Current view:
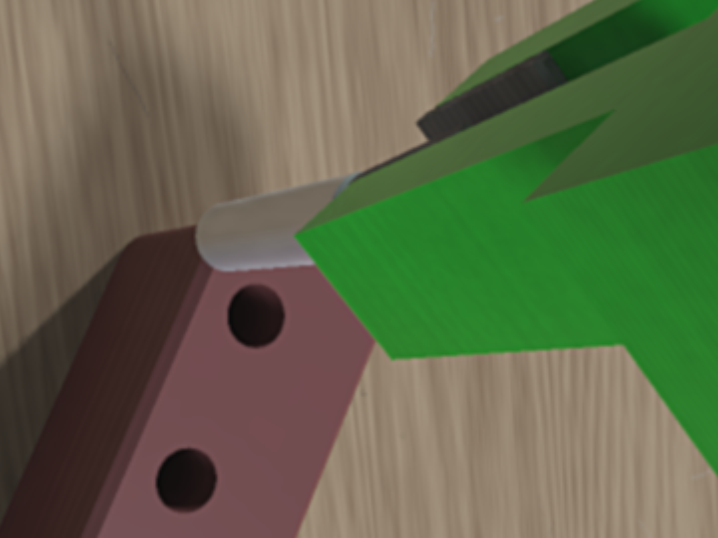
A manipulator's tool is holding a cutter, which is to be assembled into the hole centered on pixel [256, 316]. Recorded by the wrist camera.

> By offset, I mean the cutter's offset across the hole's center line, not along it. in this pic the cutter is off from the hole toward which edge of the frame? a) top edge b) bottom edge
a
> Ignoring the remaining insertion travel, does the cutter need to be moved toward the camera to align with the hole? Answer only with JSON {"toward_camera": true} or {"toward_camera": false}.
{"toward_camera": false}
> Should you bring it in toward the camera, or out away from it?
Out away from it
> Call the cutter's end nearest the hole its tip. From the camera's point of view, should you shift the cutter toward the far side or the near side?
The far side
